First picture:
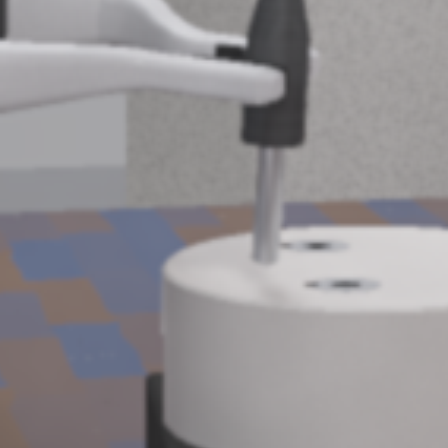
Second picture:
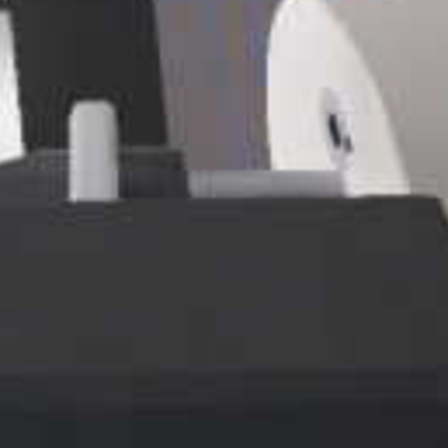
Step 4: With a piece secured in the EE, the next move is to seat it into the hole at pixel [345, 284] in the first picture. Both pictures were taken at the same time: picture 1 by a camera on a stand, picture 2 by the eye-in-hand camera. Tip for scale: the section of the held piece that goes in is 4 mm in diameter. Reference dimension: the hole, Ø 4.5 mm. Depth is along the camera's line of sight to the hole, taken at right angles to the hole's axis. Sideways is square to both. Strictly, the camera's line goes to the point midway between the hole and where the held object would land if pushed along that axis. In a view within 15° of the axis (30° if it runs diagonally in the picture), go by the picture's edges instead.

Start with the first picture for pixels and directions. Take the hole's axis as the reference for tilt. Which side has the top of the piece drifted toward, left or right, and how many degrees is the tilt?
Right, 3.4°

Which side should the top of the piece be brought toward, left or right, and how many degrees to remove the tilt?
Left, 3.4°

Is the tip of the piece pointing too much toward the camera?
No

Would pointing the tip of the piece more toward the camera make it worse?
No

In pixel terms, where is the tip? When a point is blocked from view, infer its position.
(265, 263)

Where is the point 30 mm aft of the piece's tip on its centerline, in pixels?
(277, 58)

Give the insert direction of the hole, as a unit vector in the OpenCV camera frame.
[-0.01, 0.99, 0.14]

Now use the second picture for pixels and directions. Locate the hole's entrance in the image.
(334, 130)

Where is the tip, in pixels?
(344, 188)

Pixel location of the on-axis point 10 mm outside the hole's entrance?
(255, 139)

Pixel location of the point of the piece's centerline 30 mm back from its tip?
(74, 193)

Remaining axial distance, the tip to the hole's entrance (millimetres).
3.0 mm

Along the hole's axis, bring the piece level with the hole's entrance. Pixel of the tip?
(371, 185)

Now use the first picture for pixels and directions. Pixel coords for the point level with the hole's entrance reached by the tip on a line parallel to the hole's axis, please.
(265, 283)

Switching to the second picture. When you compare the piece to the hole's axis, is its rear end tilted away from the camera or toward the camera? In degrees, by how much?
away, 0.6°
